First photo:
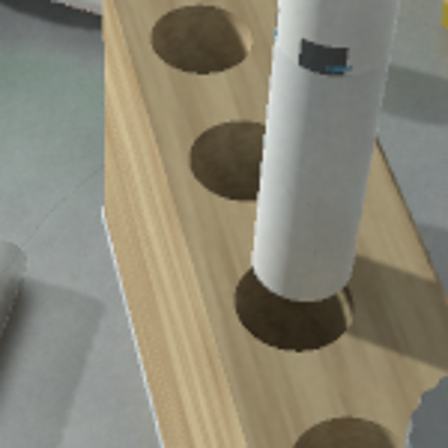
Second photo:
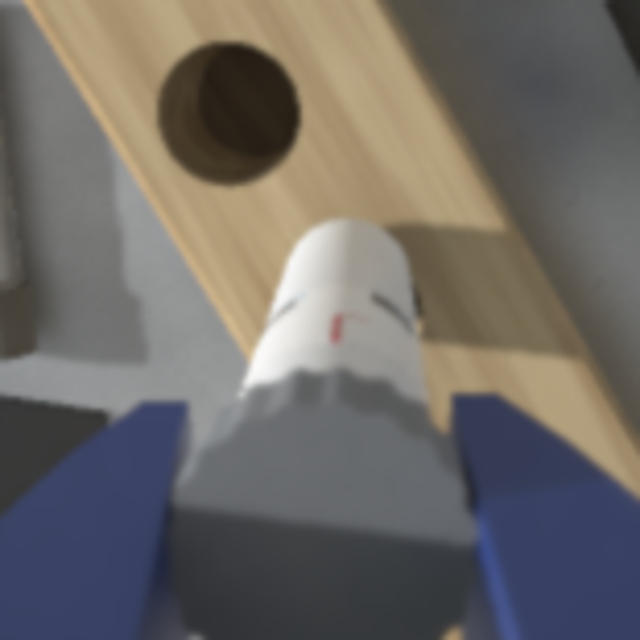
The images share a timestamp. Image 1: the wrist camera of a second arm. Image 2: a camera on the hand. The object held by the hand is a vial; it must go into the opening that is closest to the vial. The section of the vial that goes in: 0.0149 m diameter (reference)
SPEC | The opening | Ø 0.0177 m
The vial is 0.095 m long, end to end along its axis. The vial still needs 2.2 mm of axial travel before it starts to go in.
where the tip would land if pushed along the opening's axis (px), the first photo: (300, 274)
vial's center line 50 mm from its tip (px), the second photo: (338, 374)
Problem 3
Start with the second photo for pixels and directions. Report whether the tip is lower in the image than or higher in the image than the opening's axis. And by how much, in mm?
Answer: higher, 5.4 mm
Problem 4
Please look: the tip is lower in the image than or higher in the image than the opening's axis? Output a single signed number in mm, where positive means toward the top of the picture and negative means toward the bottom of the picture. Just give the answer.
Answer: +5.4
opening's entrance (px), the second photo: (351, 317)
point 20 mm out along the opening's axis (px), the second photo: (349, 353)
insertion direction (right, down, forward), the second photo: [0.04, -0.21, 0.98]
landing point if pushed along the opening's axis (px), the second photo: (348, 275)
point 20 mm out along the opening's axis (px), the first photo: (305, 214)
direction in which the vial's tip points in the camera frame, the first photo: [-0.01, 0.70, 0.72]
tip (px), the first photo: (301, 265)
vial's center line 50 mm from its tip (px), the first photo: (336, 17)
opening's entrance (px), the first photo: (293, 302)
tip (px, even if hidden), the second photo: (348, 278)
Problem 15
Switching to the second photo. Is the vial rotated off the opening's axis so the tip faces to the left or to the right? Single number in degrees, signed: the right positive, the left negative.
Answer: 0
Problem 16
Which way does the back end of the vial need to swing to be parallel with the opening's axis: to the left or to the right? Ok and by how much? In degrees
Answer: 0°
